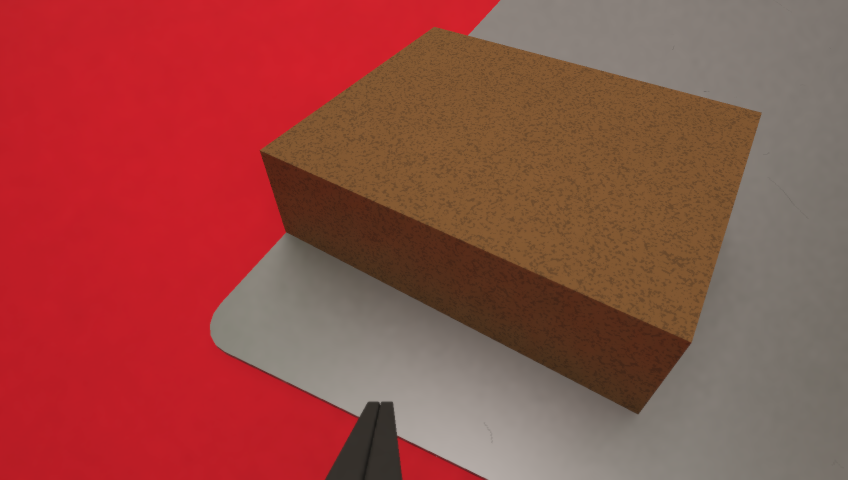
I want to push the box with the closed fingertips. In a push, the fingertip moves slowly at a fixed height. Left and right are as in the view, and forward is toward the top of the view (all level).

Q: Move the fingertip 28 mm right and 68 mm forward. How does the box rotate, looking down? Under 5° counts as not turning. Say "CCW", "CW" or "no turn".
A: no turn
